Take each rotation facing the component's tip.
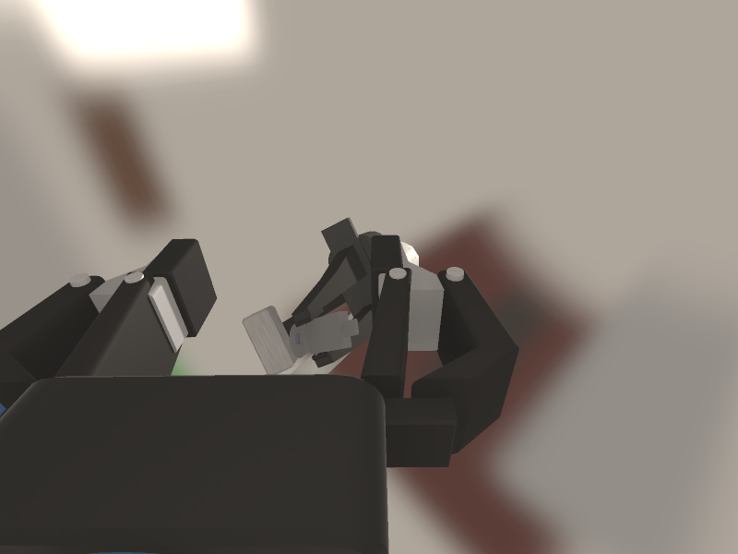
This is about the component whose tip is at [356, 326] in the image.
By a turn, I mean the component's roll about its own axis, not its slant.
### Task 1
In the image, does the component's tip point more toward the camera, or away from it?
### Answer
toward
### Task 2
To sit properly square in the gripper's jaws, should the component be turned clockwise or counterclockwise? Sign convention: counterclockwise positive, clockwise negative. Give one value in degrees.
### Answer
24
